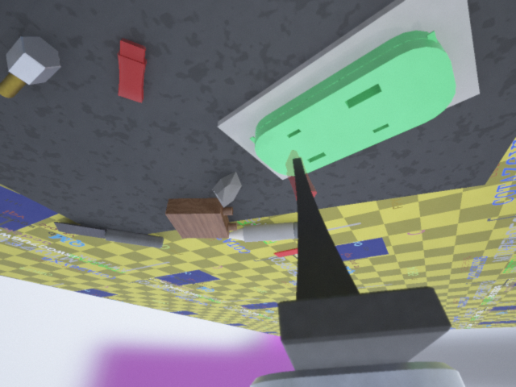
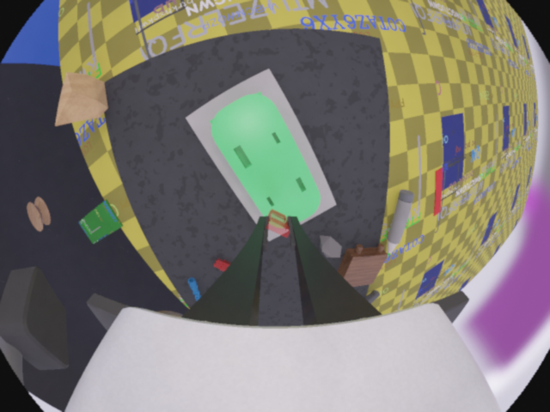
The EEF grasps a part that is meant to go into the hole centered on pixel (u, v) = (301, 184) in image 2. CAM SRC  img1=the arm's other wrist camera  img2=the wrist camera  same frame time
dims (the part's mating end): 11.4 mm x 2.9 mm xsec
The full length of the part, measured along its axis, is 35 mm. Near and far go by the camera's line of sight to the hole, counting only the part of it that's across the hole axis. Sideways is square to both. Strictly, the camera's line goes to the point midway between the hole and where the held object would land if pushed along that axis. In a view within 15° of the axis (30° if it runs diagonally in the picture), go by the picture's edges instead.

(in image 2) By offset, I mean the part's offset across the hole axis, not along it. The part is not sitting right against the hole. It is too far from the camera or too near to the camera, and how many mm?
Too far from the camera, by 5.2 mm.

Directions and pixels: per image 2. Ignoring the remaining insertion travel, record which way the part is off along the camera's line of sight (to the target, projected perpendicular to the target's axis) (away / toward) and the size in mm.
Away, 5.2 mm

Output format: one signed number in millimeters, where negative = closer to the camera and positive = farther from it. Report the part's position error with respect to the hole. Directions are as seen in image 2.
5.2

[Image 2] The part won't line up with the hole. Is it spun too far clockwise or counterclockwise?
It's spun 34.5° too far counterclockwise.

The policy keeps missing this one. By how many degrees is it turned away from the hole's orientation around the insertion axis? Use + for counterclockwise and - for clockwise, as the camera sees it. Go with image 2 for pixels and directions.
34.5°

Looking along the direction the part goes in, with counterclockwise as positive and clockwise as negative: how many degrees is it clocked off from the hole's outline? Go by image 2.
34.5°

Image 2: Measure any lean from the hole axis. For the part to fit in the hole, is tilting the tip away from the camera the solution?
No

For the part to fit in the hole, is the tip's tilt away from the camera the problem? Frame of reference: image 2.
Yes

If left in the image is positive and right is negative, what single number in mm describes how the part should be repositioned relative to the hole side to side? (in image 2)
-26.4 mm

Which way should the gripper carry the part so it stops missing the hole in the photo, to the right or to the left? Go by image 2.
It should carry it to the right.

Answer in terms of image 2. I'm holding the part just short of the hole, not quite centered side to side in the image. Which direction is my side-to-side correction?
Rightward.

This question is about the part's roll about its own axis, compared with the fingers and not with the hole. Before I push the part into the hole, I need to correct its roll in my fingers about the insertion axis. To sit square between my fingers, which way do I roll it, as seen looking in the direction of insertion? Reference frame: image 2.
Counterclockwise
